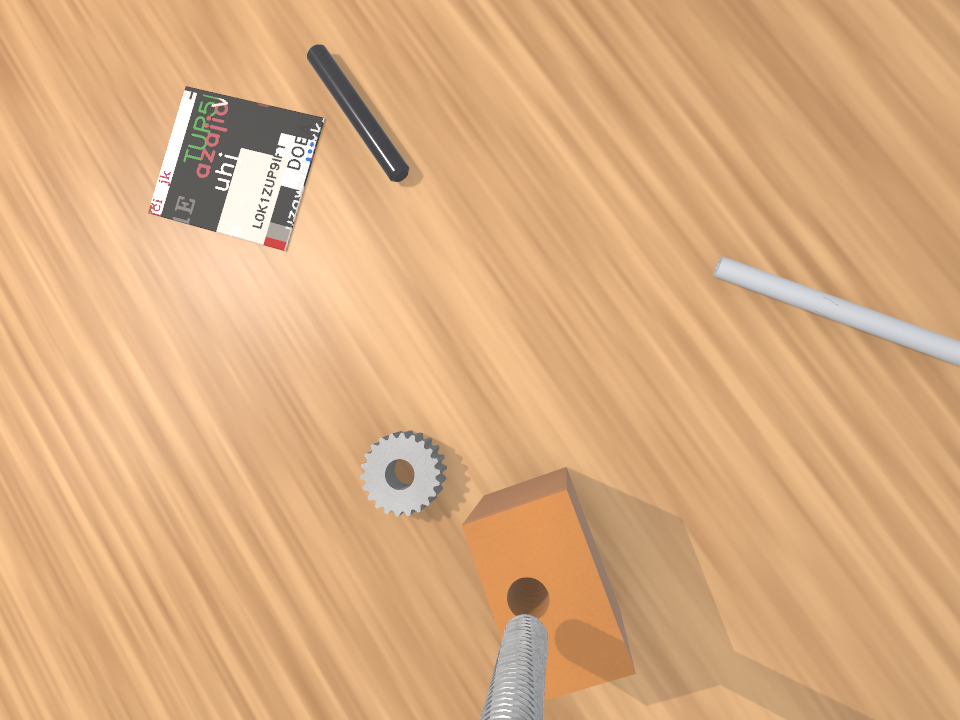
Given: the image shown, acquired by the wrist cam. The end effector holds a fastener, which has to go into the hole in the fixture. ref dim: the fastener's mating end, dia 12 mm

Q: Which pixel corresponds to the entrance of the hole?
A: (528, 598)

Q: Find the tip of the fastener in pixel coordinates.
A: (526, 636)

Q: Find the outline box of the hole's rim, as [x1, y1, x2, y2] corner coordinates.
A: [506, 577, 549, 620]

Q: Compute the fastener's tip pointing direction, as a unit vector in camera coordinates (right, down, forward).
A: [0.15, 0.09, 0.98]

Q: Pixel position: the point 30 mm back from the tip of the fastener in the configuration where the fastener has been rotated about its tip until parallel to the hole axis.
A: (516, 701)

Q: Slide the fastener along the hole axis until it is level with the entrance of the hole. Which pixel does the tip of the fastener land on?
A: (529, 614)

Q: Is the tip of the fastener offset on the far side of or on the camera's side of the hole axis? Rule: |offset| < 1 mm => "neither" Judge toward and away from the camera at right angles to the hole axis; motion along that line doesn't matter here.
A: Far side

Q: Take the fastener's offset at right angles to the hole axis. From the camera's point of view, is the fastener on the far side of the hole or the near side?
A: The far side

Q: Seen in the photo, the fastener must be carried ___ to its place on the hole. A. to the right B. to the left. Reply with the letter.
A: B

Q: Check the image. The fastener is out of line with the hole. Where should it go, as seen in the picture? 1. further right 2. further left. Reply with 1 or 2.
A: 2

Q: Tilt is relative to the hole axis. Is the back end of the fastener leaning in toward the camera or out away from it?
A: toward

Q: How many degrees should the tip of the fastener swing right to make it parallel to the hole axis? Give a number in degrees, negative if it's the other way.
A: -0.4
